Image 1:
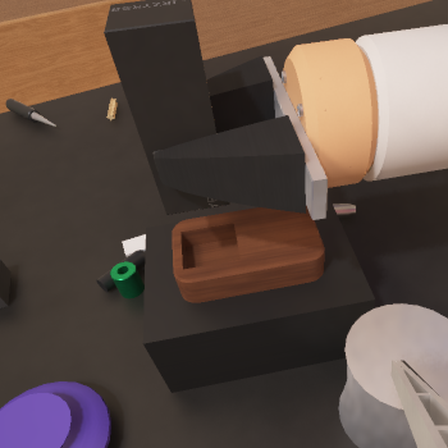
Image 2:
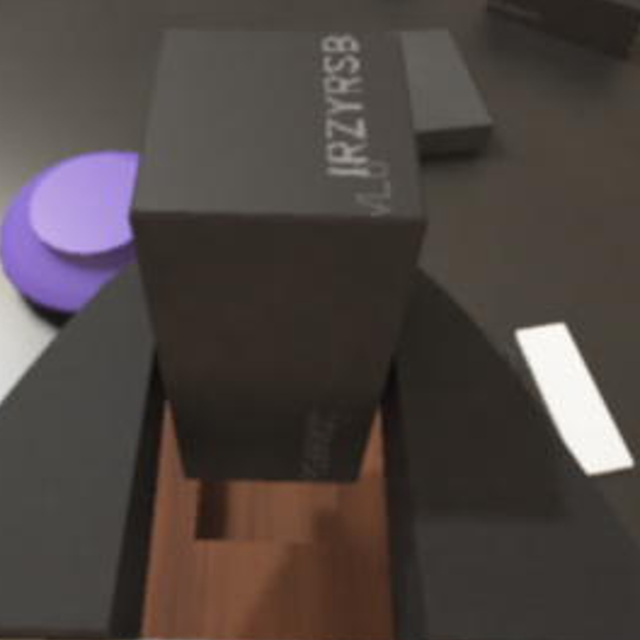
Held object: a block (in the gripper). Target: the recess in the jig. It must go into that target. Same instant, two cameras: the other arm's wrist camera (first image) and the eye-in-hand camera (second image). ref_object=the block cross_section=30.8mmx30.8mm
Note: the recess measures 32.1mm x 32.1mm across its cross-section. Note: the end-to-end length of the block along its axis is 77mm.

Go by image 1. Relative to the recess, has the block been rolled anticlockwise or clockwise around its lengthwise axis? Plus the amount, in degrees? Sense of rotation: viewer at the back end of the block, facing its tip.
0°

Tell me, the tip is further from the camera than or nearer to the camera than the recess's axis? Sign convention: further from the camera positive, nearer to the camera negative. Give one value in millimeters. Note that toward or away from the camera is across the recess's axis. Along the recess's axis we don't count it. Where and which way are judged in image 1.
+0.2
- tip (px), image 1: (196, 191)
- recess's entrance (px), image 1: (209, 245)
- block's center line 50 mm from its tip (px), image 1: (170, 89)
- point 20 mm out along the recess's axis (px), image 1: (202, 217)
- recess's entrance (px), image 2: (270, 466)
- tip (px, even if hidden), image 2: (272, 400)
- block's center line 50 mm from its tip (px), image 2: (276, 248)
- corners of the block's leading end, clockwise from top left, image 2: (201, 329), (346, 333), (354, 482), (187, 478)
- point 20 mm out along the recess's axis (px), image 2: (270, 431)
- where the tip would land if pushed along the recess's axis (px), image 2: (271, 468)
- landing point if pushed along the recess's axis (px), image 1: (210, 244)

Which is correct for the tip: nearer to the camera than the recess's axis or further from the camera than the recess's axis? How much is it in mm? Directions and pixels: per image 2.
nearer, 0.6 mm

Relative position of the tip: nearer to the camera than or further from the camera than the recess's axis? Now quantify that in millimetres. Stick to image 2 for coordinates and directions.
nearer, 0.6 mm
